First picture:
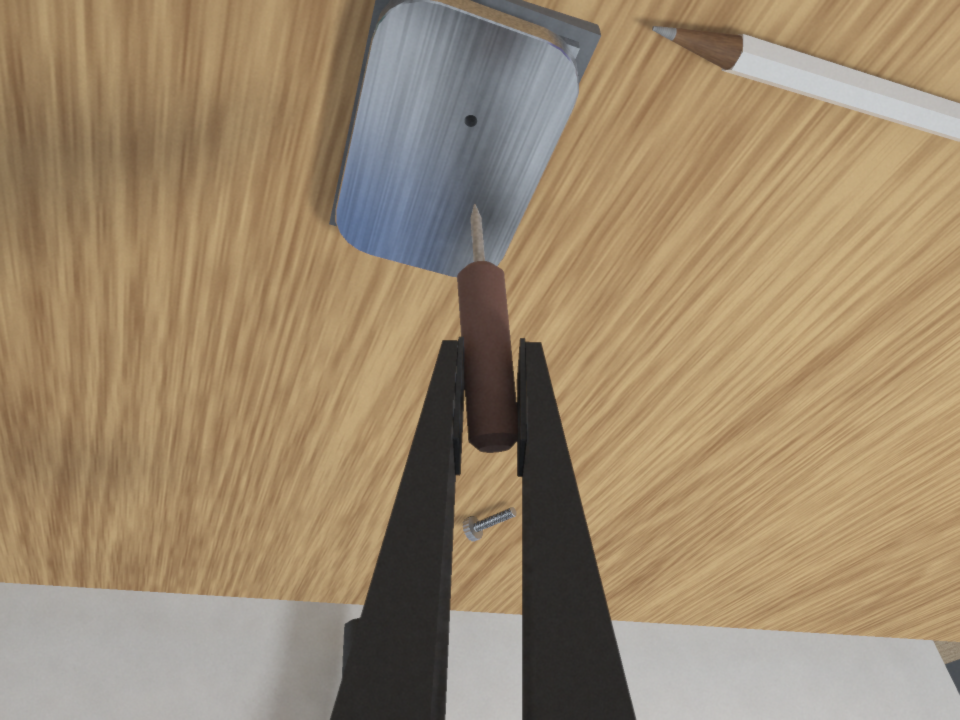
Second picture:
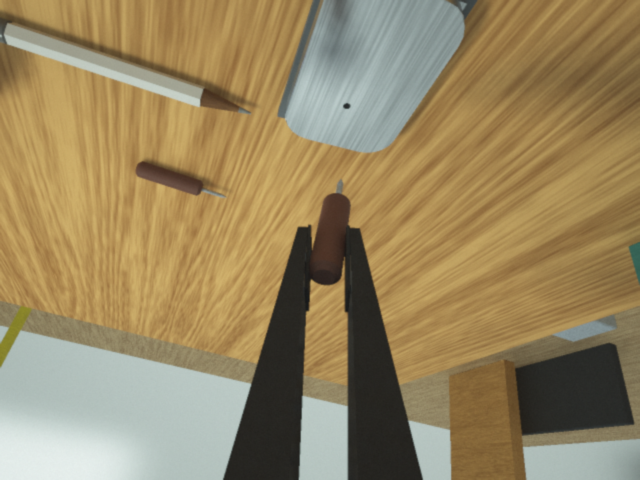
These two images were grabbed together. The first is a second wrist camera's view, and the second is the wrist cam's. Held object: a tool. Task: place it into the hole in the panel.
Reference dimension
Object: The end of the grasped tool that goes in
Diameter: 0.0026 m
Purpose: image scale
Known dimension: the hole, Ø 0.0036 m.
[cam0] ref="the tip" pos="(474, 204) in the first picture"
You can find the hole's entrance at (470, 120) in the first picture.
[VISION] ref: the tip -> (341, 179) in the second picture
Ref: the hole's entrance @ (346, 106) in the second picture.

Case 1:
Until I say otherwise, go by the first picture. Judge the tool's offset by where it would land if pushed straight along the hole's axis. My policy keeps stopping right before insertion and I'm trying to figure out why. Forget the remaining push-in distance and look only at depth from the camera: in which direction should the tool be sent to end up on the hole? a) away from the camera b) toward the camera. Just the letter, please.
a

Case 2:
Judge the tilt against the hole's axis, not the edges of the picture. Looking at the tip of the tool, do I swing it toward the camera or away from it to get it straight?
Away

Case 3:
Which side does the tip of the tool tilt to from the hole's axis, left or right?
Left

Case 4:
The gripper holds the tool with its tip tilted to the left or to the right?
The tip is tilted to the left.
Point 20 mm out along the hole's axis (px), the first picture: (468, 160)
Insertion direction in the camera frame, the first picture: [0.03, -0.75, 0.66]
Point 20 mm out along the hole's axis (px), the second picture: (347, 138)
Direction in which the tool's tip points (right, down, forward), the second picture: [0.13, -0.62, 0.77]
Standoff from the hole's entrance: 41.1 mm
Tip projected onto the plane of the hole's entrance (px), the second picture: (341, 108)
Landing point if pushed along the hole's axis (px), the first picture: (479, 115)

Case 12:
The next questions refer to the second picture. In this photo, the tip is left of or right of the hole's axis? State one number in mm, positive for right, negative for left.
-2.5
